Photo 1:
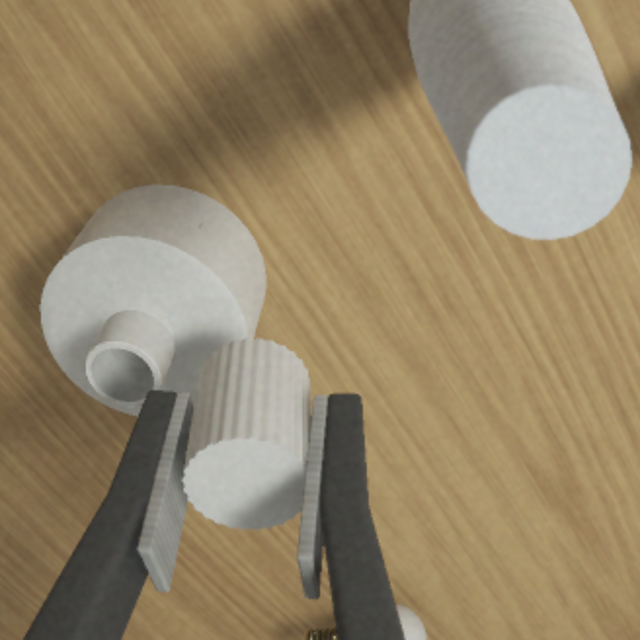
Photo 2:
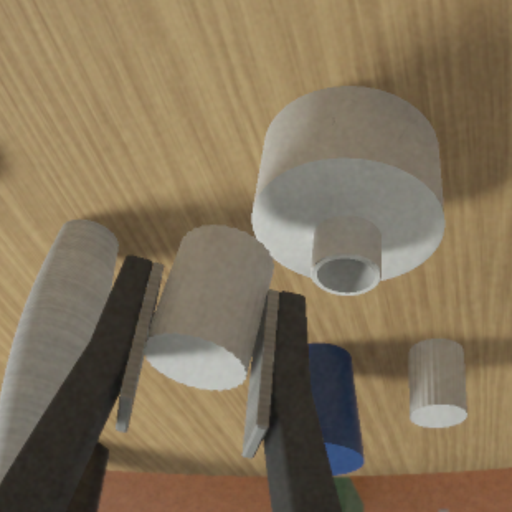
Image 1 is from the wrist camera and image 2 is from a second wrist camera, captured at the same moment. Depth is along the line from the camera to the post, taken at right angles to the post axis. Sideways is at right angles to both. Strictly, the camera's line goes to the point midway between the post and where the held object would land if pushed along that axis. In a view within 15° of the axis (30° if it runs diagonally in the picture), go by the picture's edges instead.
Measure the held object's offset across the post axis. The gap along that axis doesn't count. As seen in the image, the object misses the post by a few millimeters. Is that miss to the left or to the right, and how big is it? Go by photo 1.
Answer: To the right, 26 mm

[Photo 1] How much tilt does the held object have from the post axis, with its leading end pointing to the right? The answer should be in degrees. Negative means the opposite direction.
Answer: -6

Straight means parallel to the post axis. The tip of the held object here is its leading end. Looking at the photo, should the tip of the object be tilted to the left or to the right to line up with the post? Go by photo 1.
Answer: To the right.

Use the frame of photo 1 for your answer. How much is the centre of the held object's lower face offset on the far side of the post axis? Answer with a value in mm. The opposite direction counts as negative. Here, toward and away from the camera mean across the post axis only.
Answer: -12

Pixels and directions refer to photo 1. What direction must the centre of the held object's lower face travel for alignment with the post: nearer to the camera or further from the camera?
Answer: Further
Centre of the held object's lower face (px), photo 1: [254, 384]
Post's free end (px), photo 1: [122, 375]
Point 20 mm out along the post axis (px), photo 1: [93, 440]
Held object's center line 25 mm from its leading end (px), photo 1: [248, 473]
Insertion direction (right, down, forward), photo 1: [0.01, -0.54, 0.84]
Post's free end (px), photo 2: [345, 276]
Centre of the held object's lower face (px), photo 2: [227, 257]
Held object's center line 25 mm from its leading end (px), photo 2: [197, 350]
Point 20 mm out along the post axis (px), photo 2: [342, 350]
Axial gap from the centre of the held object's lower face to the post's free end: 2 mm
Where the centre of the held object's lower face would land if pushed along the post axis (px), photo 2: [228, 249]
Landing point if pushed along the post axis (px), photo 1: [256, 377]

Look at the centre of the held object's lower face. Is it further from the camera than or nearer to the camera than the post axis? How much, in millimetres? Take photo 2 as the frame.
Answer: Nearer, 5 mm

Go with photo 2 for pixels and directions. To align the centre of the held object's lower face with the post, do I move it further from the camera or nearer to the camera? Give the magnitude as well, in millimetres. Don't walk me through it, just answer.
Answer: Further, 5 mm
